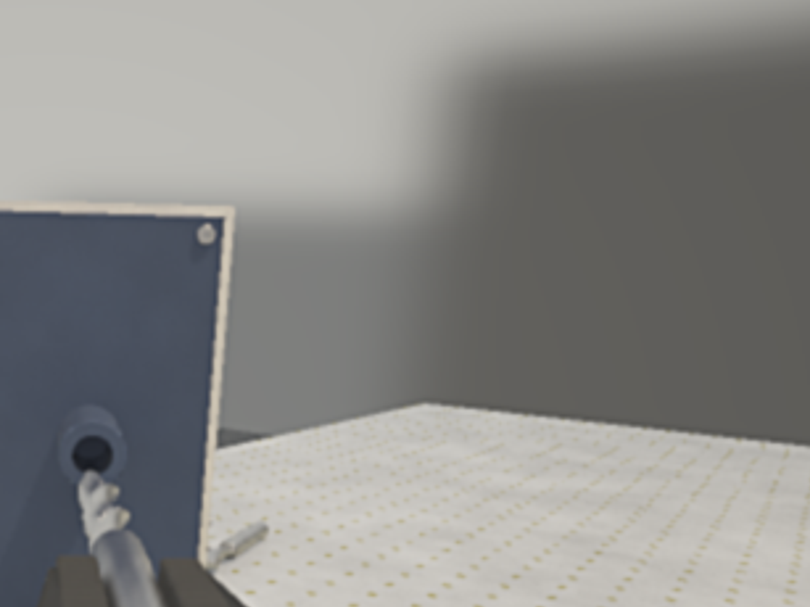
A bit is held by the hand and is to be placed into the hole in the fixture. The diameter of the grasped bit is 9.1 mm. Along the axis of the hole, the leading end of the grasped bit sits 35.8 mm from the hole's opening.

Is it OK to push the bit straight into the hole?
Yes. It's lined up and straight, so guide it straight in.
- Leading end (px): (96, 487)
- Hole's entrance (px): (92, 455)
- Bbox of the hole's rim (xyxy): [71, 435, 113, 475]
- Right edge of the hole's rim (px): (113, 455)
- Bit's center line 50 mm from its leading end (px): (114, 546)
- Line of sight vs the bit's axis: 12°
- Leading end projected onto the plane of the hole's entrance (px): (91, 456)
